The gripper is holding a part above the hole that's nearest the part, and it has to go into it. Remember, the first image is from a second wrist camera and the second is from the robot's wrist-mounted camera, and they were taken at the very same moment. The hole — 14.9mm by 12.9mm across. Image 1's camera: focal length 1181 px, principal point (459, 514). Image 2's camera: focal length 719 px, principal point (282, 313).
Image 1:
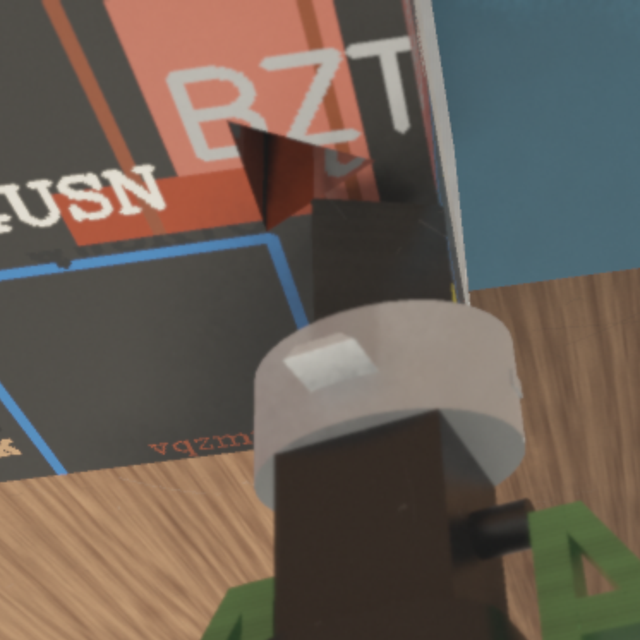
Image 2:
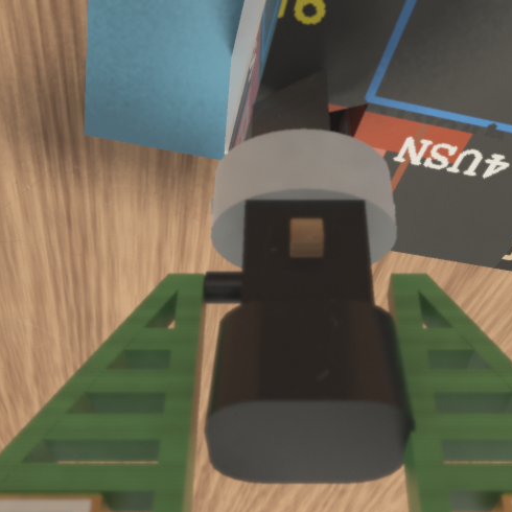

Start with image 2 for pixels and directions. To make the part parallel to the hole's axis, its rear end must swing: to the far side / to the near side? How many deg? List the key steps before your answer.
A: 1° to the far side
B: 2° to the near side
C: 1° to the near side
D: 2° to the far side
If it were straight, the part would be seen about 39° from end-on
It's seen about 37° from end-on
Its rear end leans 39 - 37 = 2° to the near side, so its tip points to the far side
So: D
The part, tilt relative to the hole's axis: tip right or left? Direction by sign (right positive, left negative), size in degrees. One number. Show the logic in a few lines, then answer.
Tip at (300, 102)
50 mm back along its center line: (306, 366)
If it were straight, that would be at (303, 373)
The difference has a component of 3.5 px right
At about 8.26 px/mm, that's 3.5 / 8.26 = 0.4 mm
Its rear end leans asin(0.4 / 50) = 0° that way
So: 0
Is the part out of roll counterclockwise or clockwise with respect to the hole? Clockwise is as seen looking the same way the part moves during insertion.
counterclockwise
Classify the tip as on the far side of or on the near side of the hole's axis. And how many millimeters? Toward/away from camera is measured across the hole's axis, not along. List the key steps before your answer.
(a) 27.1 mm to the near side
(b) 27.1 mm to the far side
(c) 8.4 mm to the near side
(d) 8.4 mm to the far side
Image 2: tip at (300, 102), hole at (330, 131)
Image 1: tip at (374, 227), hole at (289, 173)
Let g be the gap along the axis, d the offset away from image 2's camera, and s the offset to the right in image 2
s ≈ -4.9 mm
In image 2 it looks -4.9 mm out along the axis: 0.67 g + 0.75 d + 0.02 s = -4.9
In image 1 it looks 5.0 mm out along the axis: 0.68 g - 0.63 d + 0.38 s = 5.0
Solving: g = 2.3 mm, d = -8.4 mm
So: c
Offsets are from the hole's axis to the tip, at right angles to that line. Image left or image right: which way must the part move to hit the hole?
Image right
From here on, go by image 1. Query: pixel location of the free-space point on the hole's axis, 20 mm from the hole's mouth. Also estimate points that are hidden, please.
(289, 329)
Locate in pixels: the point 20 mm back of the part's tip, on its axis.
(383, 386)
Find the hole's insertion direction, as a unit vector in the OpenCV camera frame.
[-0.07, -0.86, 0.51]
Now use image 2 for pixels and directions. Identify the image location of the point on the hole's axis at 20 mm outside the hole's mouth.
(334, 219)
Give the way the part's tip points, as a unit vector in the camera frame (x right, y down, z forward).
[0.00, -0.81, 0.59]
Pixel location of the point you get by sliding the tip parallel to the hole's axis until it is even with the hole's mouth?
(300, 93)
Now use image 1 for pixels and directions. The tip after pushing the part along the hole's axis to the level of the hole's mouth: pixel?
(373, 211)
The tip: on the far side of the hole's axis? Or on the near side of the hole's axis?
far side
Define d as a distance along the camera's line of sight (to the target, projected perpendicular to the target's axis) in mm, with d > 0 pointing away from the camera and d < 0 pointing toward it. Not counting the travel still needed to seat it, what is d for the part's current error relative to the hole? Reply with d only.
5.1
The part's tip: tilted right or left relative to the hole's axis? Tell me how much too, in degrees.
left, 1°
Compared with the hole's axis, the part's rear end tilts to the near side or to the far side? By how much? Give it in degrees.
far side, 2°
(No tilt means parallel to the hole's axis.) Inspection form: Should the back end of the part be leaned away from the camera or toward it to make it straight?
The back end should be leaned 2° toward the camera.
